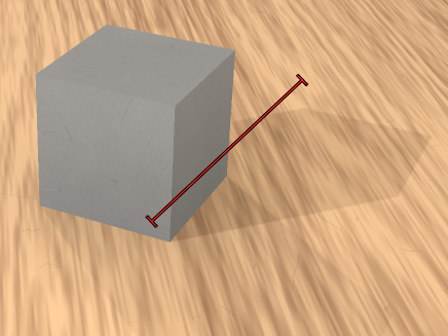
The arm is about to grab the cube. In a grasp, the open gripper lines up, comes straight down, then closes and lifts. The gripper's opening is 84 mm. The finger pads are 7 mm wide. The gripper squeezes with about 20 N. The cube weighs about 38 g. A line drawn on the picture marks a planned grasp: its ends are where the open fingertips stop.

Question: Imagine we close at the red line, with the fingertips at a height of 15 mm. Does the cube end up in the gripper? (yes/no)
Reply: no
